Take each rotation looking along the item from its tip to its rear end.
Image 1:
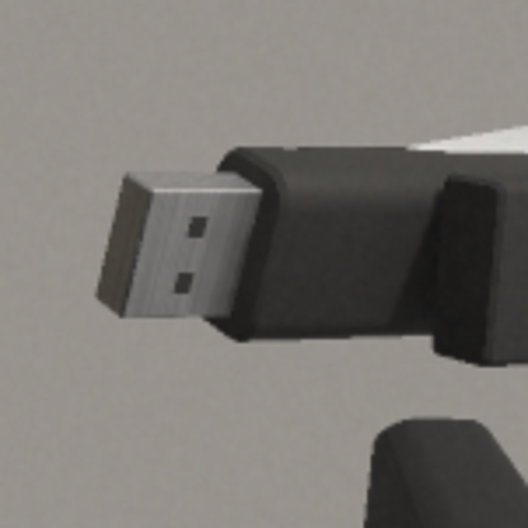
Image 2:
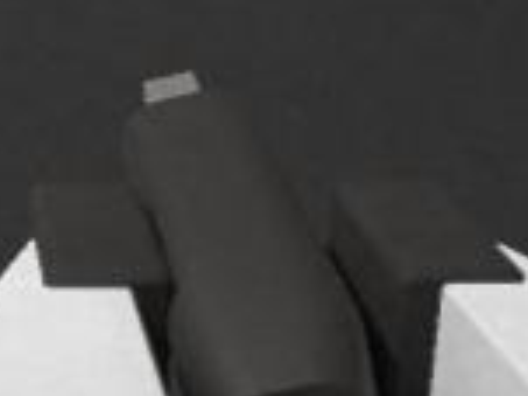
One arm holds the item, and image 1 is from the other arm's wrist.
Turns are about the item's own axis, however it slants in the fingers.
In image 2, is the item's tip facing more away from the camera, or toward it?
away
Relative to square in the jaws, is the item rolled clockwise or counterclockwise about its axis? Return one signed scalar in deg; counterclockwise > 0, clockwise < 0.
-14
